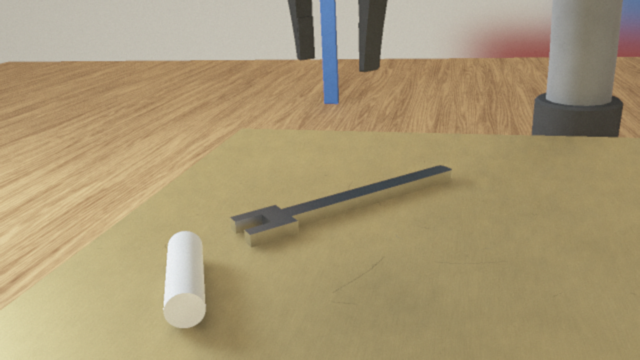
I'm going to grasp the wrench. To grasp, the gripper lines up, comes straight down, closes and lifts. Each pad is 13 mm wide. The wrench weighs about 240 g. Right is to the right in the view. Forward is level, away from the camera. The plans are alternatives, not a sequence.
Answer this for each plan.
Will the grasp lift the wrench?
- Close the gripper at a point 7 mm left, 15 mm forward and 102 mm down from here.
Yes
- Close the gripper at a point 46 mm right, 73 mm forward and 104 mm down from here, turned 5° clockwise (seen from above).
No
